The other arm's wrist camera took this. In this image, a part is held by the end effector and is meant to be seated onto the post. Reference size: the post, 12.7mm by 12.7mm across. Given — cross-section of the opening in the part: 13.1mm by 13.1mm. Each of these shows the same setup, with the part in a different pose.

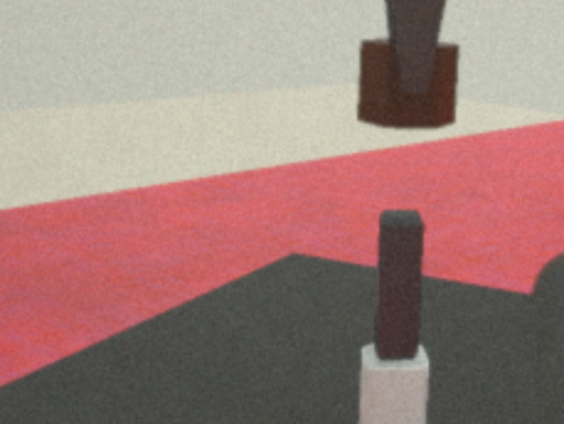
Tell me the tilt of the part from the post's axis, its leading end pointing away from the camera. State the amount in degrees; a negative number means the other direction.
0
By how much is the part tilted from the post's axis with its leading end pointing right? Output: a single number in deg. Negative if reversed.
0
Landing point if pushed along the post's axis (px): (402,213)
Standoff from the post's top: 27.9 mm

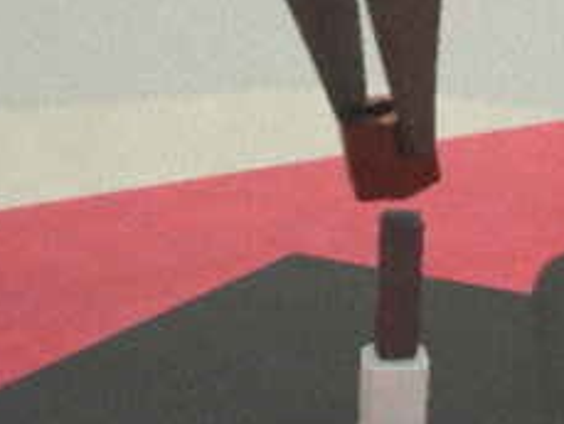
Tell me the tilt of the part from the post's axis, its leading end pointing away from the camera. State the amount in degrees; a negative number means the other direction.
10
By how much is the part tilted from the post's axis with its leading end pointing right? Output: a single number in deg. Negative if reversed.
12
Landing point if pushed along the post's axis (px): (393,212)
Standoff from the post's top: 9.0 mm

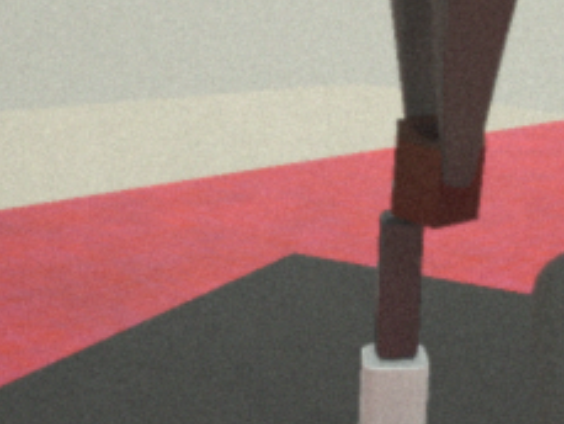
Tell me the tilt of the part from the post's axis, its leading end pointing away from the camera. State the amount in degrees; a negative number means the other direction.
13
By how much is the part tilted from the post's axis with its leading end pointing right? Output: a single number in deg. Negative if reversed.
-2
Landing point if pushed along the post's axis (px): (433,219)
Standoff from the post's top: 4.1 mm

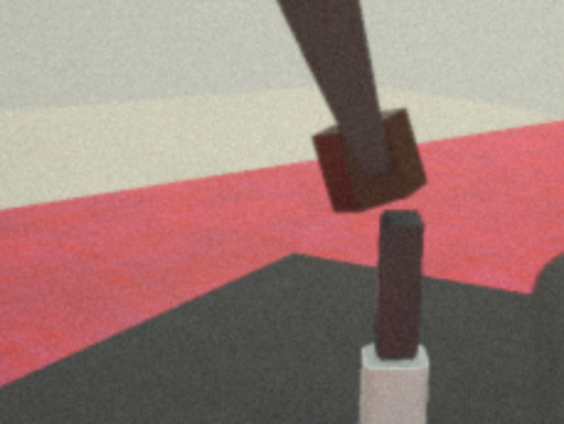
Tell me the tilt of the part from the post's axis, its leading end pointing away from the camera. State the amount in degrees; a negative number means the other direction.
-2
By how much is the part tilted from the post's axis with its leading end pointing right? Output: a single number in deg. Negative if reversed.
19
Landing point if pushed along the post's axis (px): (380,213)
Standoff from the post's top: 4.7 mm

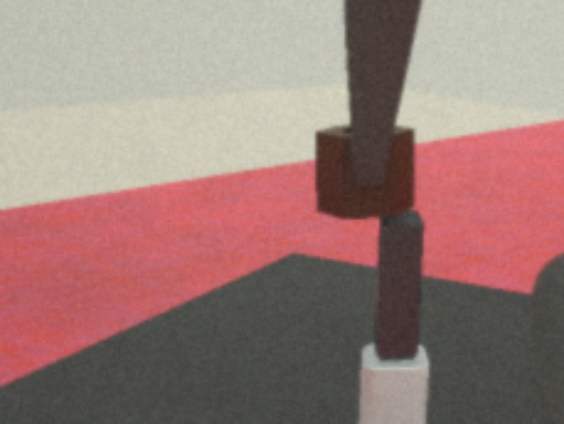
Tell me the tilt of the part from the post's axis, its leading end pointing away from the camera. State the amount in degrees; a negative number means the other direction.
-2
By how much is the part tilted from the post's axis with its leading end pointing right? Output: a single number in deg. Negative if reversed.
3
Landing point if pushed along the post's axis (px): (366,212)
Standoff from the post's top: 1.0 mm

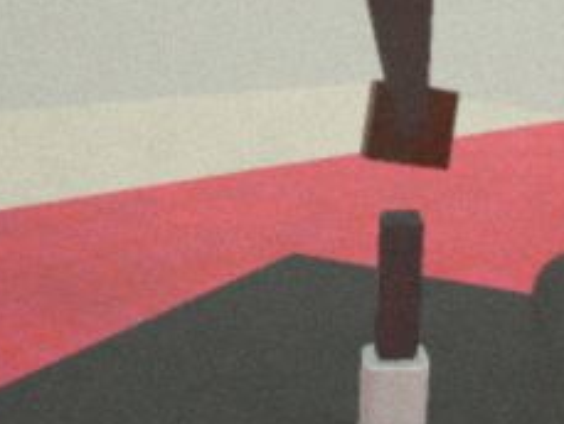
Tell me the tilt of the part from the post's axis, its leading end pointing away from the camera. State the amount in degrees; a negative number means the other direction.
-10
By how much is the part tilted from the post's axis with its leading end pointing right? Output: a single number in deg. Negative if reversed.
-6
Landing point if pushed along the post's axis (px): (401,207)
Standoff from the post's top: 13.9 mm

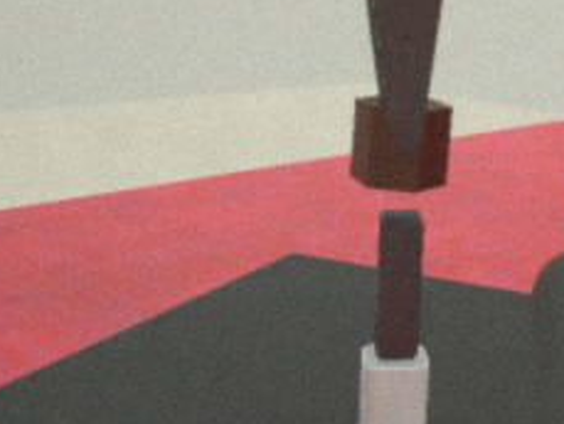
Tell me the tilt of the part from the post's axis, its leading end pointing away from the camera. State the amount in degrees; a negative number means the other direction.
1
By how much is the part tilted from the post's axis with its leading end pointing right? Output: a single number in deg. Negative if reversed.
-2
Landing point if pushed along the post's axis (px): (396,212)
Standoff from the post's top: 9.8 mm

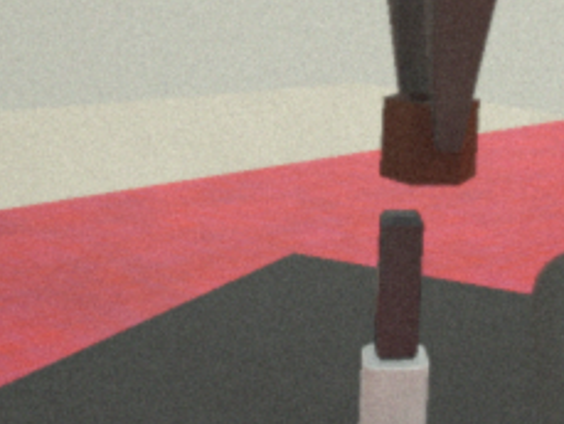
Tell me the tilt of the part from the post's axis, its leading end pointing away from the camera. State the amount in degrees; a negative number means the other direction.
0
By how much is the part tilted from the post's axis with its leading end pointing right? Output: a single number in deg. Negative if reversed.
0
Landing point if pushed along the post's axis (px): (426,213)
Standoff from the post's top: 11.4 mm
